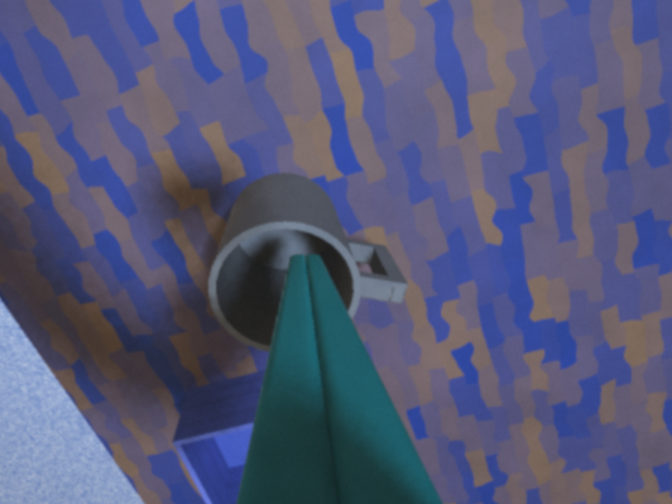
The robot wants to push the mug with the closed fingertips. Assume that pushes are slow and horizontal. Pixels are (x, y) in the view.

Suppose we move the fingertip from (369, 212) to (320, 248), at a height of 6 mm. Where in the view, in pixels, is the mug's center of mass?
(294, 248)

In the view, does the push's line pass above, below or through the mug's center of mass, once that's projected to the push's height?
Below it

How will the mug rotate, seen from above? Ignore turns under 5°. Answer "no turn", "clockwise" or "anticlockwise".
clockwise
